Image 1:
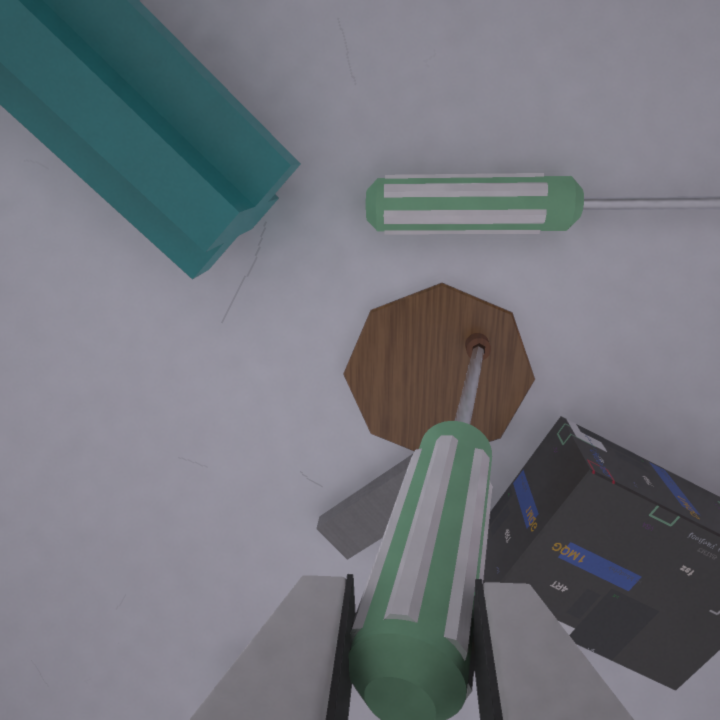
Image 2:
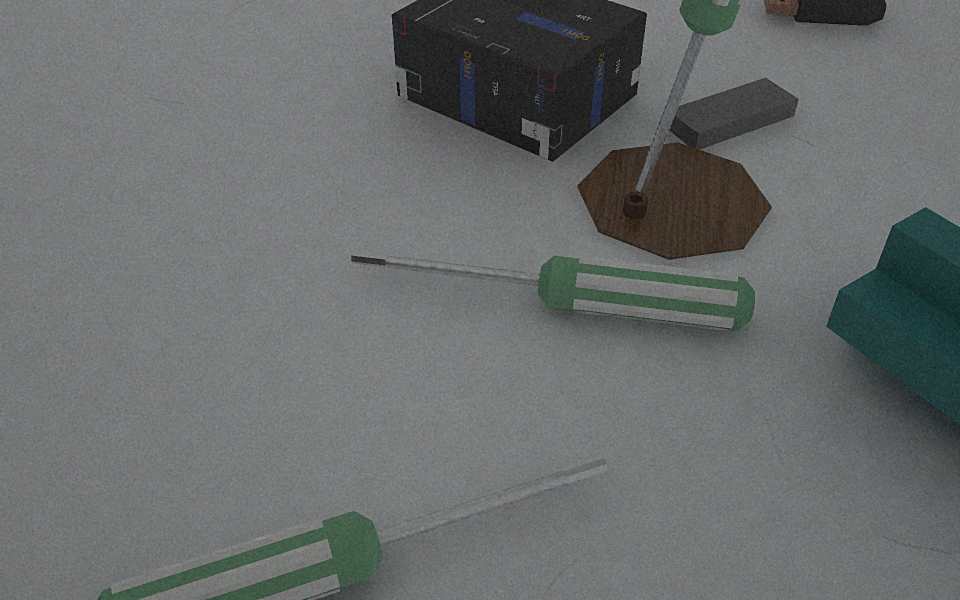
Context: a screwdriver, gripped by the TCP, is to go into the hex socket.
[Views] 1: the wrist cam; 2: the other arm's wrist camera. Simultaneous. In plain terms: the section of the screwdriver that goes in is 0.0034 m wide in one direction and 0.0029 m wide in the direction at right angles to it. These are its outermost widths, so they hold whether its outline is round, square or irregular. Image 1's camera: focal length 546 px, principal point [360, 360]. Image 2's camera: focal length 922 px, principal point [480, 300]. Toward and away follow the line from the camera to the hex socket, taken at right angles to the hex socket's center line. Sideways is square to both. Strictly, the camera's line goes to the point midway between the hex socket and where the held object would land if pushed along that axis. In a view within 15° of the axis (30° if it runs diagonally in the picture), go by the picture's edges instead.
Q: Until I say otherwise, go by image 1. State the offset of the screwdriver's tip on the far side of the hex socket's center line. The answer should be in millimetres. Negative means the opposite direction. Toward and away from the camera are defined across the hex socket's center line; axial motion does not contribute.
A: -1.1
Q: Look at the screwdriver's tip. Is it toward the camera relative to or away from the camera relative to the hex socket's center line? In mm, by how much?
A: toward, 1.1 mm
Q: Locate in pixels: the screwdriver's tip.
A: [478, 351]
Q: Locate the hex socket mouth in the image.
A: [478, 349]
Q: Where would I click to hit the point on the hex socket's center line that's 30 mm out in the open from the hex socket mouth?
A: [492, 391]
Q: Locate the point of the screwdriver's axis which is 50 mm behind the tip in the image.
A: [459, 437]
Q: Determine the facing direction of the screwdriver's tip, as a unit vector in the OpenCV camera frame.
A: [0.27, -0.37, 0.89]
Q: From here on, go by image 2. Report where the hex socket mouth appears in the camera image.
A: [636, 199]
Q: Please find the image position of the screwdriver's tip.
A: [640, 189]
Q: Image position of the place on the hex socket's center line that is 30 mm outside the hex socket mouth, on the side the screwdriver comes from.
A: [648, 112]
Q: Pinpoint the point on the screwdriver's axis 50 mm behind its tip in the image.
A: [697, 38]
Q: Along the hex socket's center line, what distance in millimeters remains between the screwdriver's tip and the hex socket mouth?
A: 4.3 mm
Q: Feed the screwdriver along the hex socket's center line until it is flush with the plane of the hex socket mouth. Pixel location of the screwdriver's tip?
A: [638, 201]
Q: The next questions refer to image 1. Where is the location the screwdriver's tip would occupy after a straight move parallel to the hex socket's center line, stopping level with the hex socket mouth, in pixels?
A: [476, 346]
